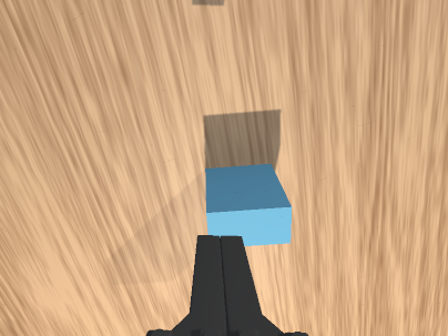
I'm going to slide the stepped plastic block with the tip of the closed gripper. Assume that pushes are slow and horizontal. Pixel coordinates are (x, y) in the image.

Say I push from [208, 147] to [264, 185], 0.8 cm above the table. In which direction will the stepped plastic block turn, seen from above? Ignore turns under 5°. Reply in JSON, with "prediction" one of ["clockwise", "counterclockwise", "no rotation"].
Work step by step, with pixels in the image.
In the image, it goes mostly right.
The center of mass is at [242, 204]. Projected to the push's height, it's at [239, 191].
The push's line passes above the center of mass.
Pushing right, above the center of mass, turns it clockwise.
Answer: {"prediction": "clockwise"}
